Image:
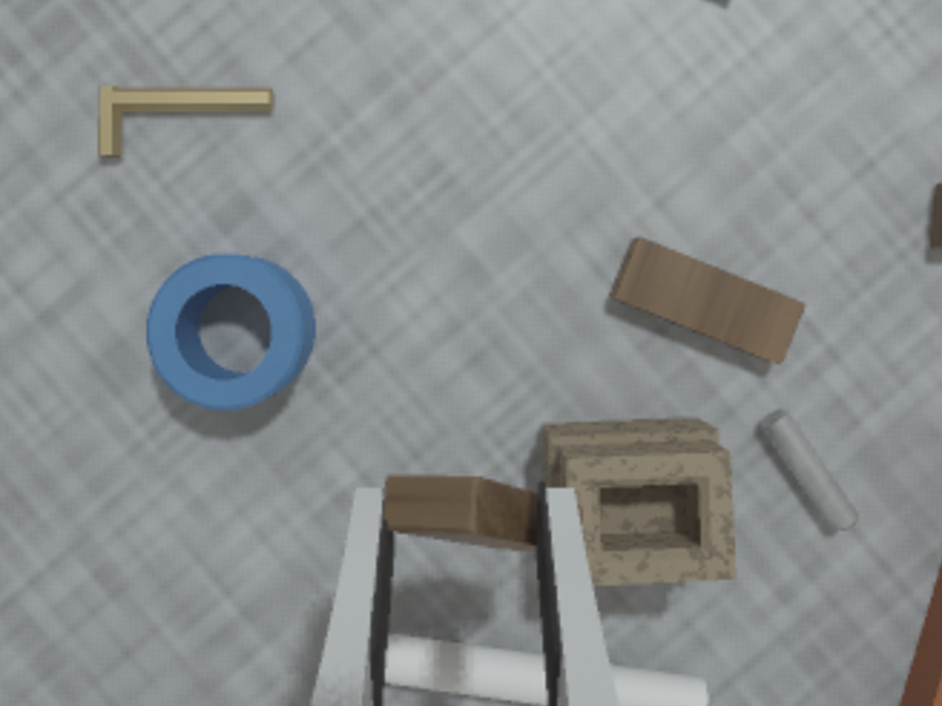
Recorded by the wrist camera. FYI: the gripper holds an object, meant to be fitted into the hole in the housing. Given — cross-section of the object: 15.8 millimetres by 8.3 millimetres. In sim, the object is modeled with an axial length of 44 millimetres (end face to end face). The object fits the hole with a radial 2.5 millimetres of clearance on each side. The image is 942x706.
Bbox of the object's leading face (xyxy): [505, 508, 580, 550]
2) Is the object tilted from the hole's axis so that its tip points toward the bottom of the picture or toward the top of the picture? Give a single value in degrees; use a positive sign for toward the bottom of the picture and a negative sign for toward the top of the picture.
17
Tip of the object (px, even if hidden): [542, 528]
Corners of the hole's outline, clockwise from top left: [599, 489], [700, 484], [703, 549], [602, 553]
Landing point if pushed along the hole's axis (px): [534, 502]
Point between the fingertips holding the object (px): [465, 515]
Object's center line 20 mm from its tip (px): [495, 518]
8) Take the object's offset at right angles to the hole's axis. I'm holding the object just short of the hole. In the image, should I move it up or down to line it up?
down
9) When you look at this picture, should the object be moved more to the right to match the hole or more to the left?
right
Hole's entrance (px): [651, 519]
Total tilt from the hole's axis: 33°
